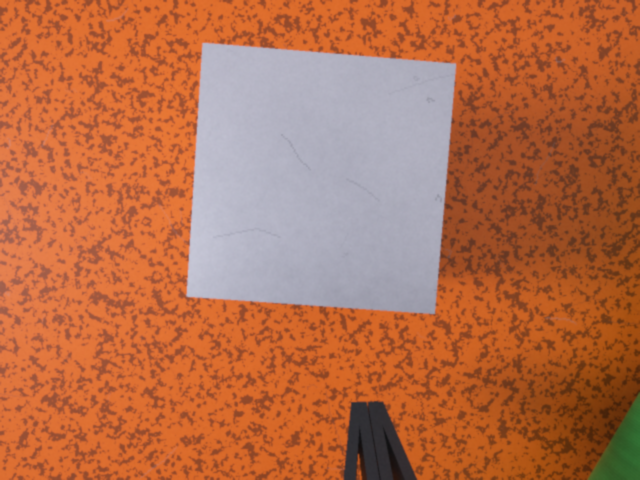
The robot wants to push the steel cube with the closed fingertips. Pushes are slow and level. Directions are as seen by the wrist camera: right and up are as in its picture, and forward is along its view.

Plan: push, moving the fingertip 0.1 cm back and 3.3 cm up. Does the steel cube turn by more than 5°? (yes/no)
yes

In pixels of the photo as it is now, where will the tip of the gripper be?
(364, 245)

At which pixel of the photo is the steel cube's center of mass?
(318, 190)

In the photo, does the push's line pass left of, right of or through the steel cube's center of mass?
Right of it

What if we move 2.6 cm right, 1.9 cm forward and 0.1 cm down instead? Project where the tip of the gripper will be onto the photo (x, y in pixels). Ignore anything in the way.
(469, 387)

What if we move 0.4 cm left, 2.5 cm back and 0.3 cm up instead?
(359, 464)
